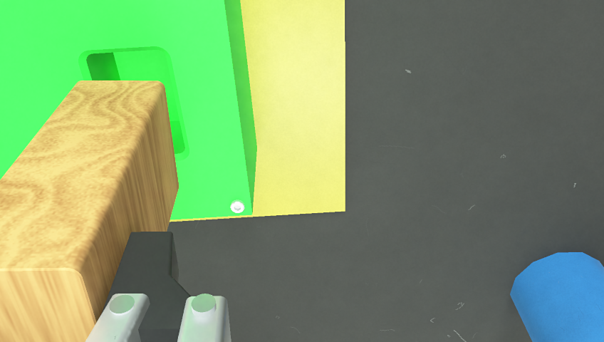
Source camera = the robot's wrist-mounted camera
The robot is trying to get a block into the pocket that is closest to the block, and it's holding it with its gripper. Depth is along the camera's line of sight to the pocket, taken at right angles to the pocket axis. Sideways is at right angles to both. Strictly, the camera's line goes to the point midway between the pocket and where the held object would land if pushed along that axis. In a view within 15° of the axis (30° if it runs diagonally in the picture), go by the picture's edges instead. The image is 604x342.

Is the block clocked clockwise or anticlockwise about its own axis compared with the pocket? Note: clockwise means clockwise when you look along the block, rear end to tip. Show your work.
Across its tip, its midline runs from (89, 139) to (172, 139)
Matched to the pocket, that would run from (89, 141) to (172, 136)
So it's rolled about 4° clockwise
Final answer: clockwise

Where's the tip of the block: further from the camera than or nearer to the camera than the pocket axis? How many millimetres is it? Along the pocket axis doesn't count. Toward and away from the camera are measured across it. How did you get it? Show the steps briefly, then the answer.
Tip at (131, 139), pocket at (137, 109)
Gap along the axis ≈ 24.8 mm
Pushed straight in, it lands at (147, 104)
Its miss has a component of 9.3 px nearer to the camera
Scale that way ≈ 2.4 px/mm
Offset = 9.3 / 2.4 = 3.9 mm
Final answer: nearer, 3.9 mm

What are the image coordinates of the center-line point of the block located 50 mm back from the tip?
(80, 246)

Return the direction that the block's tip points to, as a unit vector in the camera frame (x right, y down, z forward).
[-0.04, -0.56, 0.83]

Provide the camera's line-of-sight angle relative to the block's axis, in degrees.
34°

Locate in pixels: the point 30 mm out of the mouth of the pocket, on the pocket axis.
(114, 153)

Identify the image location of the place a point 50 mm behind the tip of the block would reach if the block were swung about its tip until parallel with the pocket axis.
(80, 246)
